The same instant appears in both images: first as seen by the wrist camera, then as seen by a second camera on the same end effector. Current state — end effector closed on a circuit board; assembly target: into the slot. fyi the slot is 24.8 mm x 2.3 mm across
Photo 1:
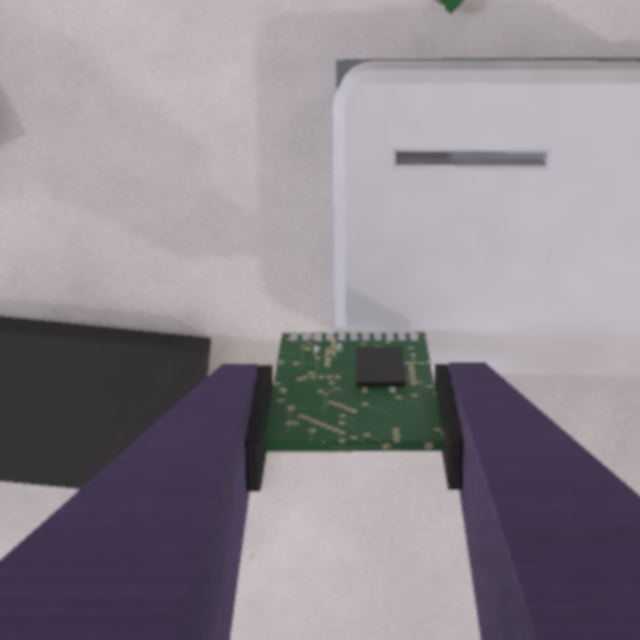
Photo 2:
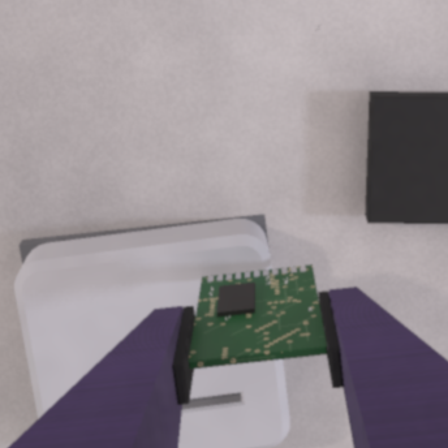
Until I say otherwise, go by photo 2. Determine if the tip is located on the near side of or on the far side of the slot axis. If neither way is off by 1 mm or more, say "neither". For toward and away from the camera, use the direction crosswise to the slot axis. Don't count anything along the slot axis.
Near side

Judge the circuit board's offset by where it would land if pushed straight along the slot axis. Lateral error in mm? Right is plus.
17.1 mm

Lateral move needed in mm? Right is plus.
-17.1 mm

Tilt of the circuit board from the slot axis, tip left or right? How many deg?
Right, 3 degrees

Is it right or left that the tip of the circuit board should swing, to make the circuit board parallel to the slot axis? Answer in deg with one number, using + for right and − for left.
-3
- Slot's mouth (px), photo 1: [471, 159]
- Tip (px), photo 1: [353, 336]
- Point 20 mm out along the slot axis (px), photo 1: [476, 185]
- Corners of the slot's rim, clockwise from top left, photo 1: [395, 152], [547, 152], [547, 166], [395, 165]
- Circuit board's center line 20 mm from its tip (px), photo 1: [353, 381]
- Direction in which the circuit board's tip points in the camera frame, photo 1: [0.00, -0.22, 0.98]
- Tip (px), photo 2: [257, 273]
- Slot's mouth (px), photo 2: [187, 405]
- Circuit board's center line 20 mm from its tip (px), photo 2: [257, 307]
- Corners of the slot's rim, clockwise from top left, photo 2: [131, 408], [240, 393], [242, 402], [133, 417]
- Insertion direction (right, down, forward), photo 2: [-0.06, -0.22, 0.97]
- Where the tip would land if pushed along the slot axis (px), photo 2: [256, 269]
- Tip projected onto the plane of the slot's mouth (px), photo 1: [354, 331]
